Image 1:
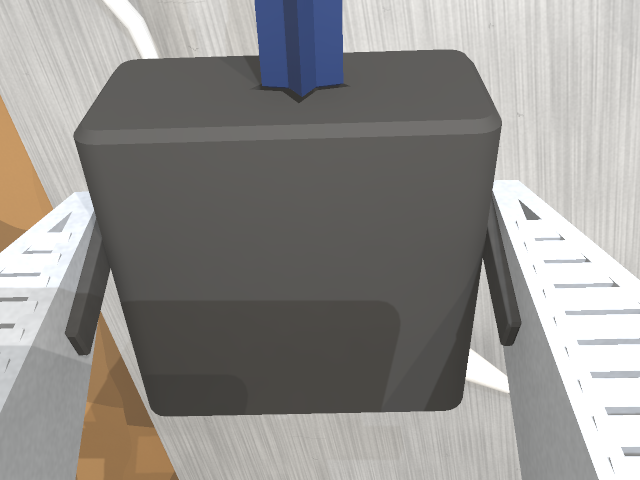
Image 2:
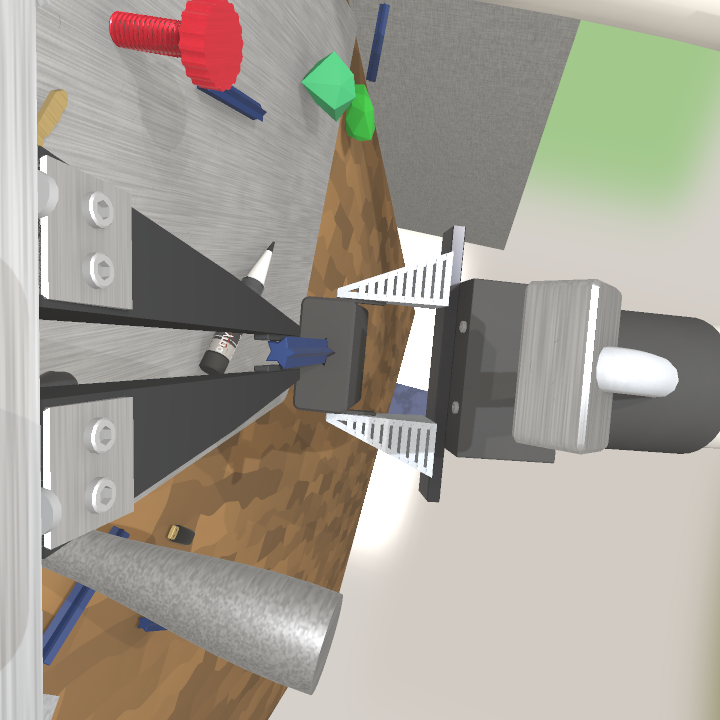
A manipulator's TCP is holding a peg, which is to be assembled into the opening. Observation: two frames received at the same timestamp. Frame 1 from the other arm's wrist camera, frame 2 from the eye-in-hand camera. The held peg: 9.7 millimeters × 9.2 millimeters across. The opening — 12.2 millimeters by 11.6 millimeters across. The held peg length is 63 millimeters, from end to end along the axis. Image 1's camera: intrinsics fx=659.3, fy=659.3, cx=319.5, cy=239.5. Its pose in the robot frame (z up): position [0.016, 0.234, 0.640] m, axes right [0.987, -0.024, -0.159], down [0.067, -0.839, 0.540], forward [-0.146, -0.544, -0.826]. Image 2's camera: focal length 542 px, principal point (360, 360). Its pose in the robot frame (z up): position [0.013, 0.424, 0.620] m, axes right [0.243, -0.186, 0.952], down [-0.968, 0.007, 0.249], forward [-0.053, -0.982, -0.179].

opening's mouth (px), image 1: (300, 81)
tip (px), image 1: (303, 81)
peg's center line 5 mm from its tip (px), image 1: (300, 41)
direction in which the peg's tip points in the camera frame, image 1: [0.03, 0.81, 0.59]
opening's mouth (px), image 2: (320, 351)
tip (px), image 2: (322, 350)
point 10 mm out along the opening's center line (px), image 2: (315, 351)
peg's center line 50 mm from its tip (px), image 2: (291, 351)
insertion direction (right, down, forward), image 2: [0.13, -0.02, 0.99]
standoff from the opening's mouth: 0 mm
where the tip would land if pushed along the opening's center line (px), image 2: (322, 350)
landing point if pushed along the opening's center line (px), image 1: (303, 82)
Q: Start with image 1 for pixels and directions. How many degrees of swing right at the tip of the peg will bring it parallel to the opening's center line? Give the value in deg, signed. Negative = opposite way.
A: 0
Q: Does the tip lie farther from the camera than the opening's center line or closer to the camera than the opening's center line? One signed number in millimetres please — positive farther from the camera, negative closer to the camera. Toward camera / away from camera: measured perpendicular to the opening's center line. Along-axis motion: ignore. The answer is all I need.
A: -1
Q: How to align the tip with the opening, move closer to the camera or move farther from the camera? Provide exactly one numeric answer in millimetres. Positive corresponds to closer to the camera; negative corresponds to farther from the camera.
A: -1
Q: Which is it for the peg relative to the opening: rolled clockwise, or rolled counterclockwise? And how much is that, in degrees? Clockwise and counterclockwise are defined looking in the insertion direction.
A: 0°
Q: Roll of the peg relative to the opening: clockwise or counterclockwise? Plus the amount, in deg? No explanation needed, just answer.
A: 0°
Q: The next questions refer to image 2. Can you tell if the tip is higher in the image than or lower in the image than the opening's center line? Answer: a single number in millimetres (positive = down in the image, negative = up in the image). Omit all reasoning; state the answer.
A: 0
